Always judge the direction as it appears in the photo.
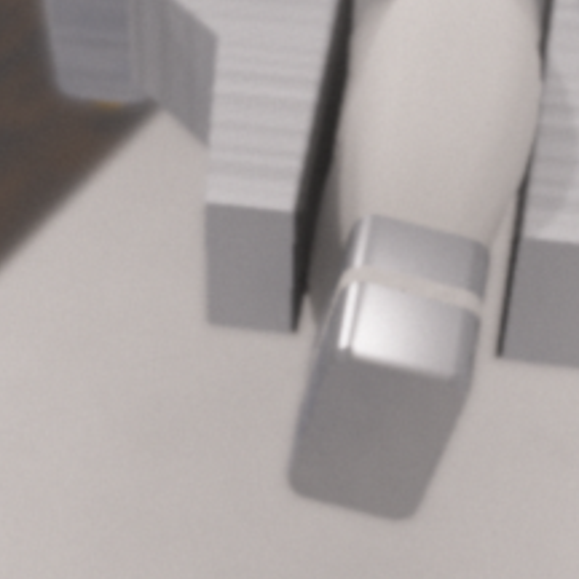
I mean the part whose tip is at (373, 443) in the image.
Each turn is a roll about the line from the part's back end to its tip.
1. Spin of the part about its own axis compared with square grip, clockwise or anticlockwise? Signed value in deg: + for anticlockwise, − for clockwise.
-11

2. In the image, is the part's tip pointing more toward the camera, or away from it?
toward

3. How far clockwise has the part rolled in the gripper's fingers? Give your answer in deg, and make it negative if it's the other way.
11
